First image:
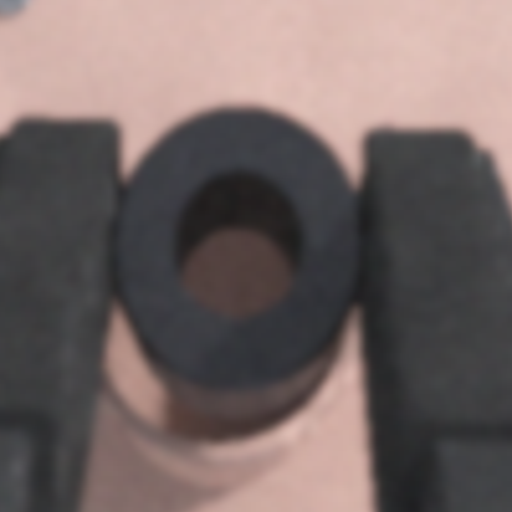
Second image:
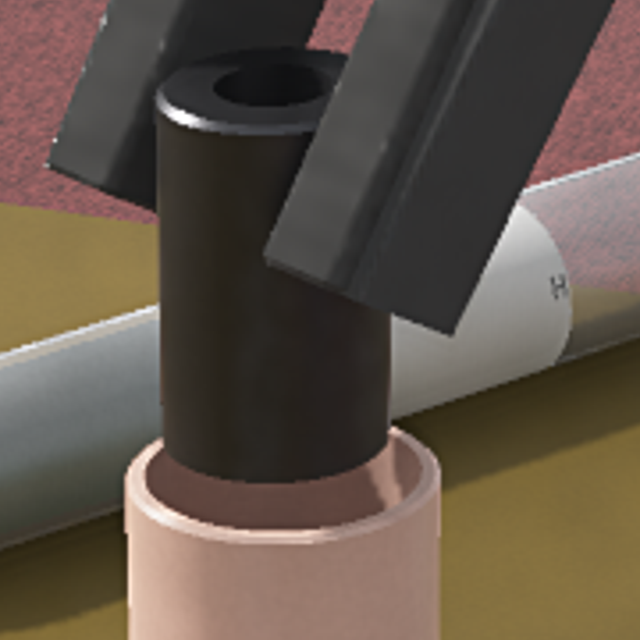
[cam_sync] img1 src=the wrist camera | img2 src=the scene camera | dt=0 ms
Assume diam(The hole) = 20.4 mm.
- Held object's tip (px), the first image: (236, 290)
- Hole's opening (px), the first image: (222, 290)
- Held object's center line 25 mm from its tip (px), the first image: (238, 247)
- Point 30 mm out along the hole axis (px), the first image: (222, 236)
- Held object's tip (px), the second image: (275, 435)
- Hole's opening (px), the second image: (282, 471)
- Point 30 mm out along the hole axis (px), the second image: (279, 92)
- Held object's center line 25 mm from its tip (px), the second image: (273, 119)
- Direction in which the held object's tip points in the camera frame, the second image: [0.11, 0.87, 0.49]
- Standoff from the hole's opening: 2.5 mm
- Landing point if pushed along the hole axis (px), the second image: (275, 466)
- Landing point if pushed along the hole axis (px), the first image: (236, 294)

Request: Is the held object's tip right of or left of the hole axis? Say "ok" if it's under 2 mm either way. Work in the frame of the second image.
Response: ok

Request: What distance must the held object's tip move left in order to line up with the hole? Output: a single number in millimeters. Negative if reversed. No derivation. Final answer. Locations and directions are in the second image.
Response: -0.5

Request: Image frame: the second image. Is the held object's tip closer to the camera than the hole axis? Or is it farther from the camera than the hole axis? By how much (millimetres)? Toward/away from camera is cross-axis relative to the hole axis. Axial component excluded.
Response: Farther, 1.0 mm

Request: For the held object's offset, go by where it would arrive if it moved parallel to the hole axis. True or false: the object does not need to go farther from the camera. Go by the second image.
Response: True

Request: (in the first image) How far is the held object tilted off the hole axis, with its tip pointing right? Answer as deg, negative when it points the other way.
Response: 0
